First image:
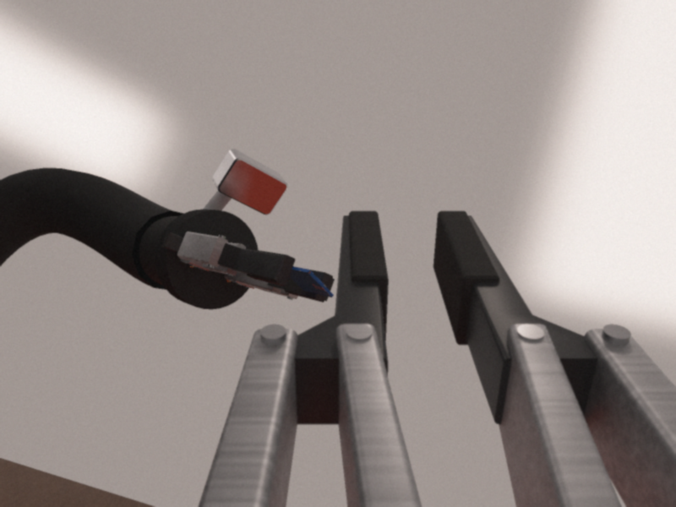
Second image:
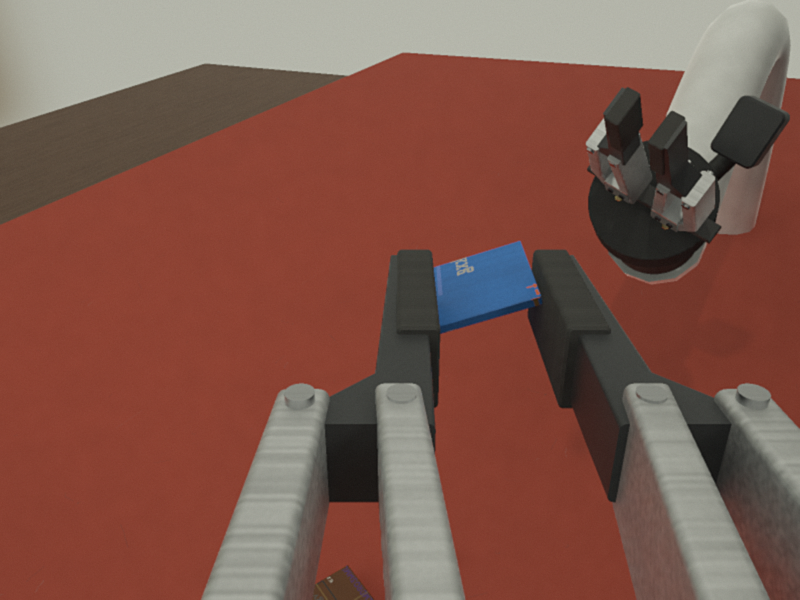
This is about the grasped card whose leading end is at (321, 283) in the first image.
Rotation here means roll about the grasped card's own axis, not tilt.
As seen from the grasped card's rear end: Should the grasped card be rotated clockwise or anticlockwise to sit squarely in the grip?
clockwise

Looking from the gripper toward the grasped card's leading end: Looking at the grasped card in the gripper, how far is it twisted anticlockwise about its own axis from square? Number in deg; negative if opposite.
19
